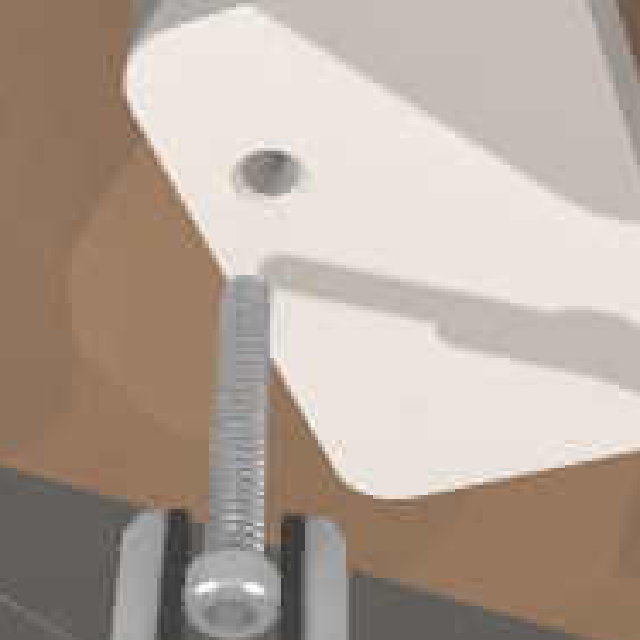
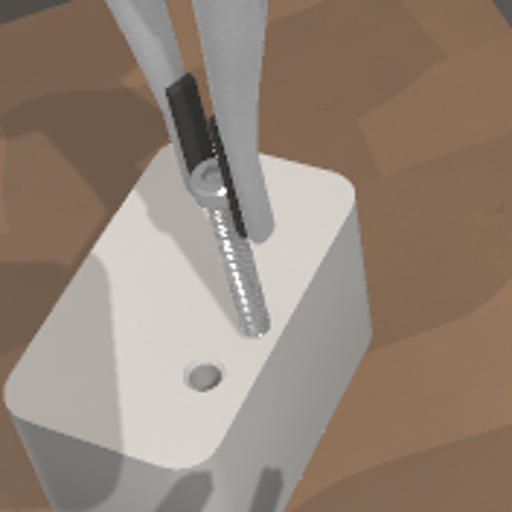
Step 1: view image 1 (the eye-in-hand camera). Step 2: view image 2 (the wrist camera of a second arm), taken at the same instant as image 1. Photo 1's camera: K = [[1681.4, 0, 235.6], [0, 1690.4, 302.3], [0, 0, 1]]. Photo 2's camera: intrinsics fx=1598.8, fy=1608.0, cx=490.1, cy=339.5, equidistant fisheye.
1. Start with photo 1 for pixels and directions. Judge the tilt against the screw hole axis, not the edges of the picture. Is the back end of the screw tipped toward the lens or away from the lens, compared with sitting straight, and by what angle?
Toward the lens, 2.3°

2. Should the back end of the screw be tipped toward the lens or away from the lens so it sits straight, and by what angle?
Away from the lens, 2.3°

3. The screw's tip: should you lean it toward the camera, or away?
toward

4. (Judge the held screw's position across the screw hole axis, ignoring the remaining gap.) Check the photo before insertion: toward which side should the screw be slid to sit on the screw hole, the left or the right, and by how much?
The right, 1.7 mm

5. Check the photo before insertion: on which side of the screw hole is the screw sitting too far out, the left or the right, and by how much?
The left, 1.7 mm

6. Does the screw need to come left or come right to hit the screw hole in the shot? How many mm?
Right, 1.7 mm

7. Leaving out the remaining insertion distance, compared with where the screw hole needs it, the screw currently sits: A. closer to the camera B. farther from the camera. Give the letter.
B

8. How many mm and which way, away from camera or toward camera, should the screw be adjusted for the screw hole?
10.8 mm toward the camera.

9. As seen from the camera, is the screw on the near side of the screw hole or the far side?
far
